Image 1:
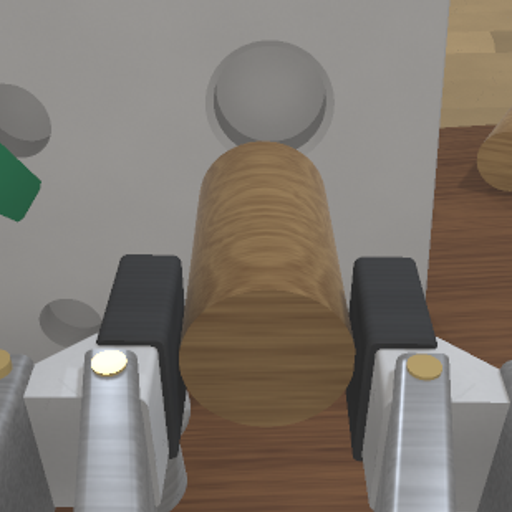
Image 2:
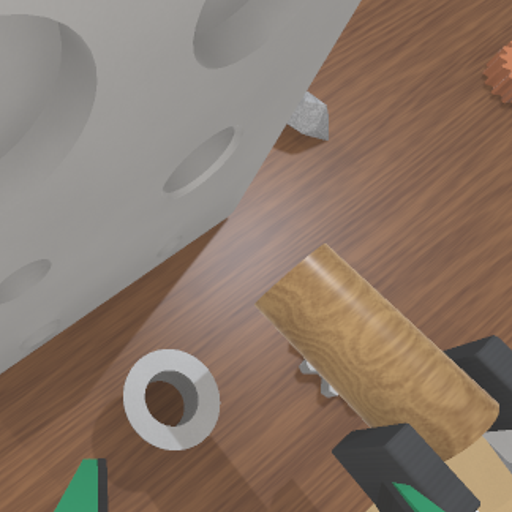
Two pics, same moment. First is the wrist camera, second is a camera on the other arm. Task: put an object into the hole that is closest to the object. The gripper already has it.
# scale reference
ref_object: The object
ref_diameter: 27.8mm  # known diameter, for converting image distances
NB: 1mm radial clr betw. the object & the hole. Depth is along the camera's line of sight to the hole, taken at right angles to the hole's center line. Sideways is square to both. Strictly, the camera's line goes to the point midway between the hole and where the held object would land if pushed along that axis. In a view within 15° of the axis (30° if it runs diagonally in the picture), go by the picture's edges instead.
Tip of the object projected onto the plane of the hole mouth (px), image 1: x=266, y=123

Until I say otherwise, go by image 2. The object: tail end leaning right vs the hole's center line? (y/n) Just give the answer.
Yes

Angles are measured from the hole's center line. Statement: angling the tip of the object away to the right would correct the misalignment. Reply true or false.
true
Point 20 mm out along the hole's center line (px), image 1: x=268, y=137

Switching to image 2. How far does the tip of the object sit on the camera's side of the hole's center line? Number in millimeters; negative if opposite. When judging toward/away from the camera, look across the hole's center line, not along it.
-3.5

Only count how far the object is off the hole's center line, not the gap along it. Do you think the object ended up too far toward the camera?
No

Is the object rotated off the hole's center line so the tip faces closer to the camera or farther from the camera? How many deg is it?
0 degrees
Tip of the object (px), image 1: x=262, y=201
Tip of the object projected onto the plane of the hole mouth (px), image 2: x=196, y=174
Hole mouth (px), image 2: x=202, y=165
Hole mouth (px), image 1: x=269, y=106
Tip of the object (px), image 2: x=289, y=274
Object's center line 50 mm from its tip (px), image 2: x=430, y=414
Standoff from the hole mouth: 42.9 mm
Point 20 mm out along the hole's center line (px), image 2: x=244, y=210

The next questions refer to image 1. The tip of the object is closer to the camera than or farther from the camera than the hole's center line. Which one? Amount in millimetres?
Farther, 4.8 mm

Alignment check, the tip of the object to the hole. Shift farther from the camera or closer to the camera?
Closer

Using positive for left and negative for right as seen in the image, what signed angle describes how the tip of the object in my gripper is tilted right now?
2°
